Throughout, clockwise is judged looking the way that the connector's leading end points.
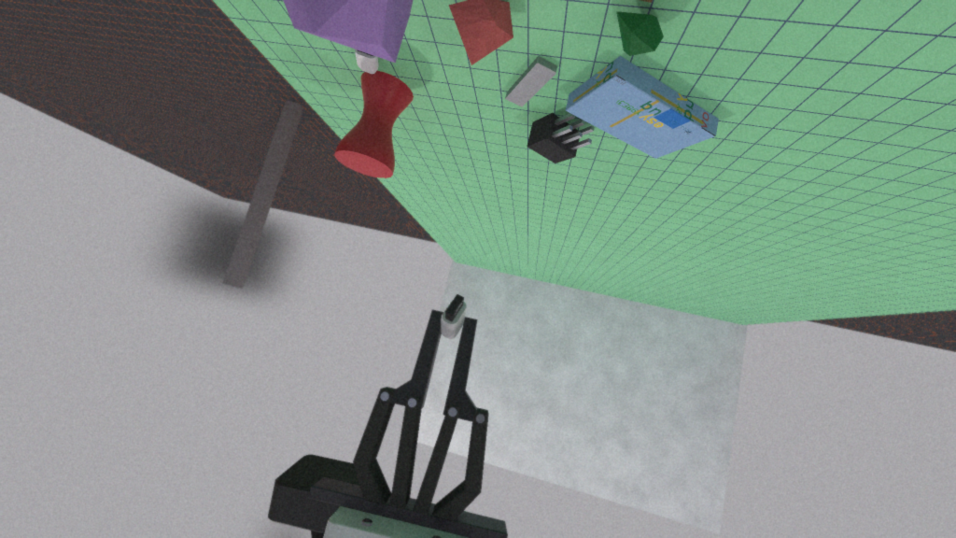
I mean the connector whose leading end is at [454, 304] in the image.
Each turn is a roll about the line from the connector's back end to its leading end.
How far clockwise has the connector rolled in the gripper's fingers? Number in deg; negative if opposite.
-16
